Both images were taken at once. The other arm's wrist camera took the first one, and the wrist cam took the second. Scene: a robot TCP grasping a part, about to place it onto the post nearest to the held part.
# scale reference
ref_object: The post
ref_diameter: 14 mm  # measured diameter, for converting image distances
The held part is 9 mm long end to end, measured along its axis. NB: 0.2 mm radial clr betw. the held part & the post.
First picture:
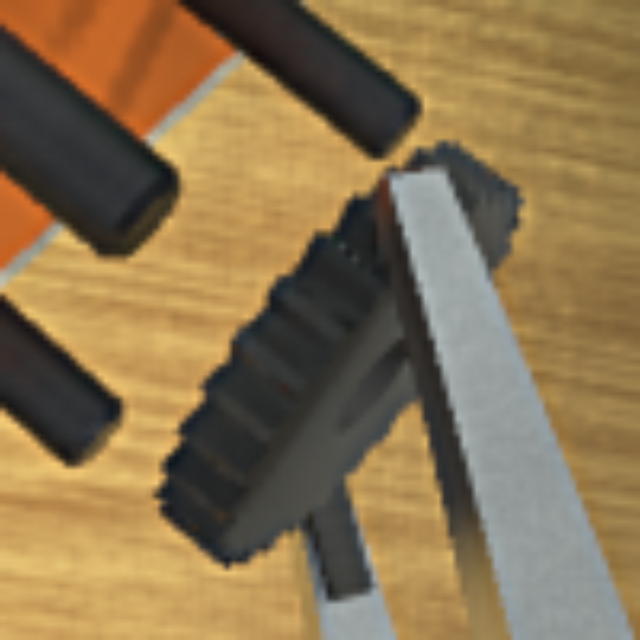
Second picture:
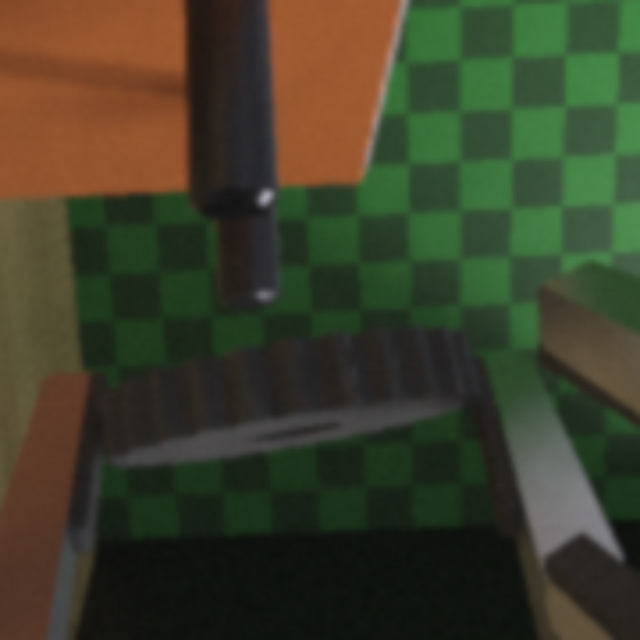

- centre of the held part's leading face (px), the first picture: (315, 335)
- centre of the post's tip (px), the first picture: (150, 223)
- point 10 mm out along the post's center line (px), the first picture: (214, 277)
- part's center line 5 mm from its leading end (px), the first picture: (349, 362)
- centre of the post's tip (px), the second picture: (233, 211)
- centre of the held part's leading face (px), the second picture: (282, 370)
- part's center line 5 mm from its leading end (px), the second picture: (289, 405)
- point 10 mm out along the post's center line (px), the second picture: (236, 275)
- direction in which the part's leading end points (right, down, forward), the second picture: [-0.16, -0.93, 0.34]
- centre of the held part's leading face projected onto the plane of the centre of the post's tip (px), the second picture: (275, 209)
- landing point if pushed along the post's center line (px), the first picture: (155, 199)

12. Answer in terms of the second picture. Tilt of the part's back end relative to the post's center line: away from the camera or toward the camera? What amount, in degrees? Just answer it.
toward, 1°

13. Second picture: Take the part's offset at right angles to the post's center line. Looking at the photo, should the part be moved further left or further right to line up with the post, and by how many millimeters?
Further left, 6.3 mm

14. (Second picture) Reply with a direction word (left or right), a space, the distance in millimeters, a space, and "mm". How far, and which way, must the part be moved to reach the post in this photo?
left 6.3 mm

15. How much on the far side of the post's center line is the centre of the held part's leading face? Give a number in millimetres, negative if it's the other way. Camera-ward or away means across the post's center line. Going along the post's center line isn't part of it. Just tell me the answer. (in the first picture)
-5.7
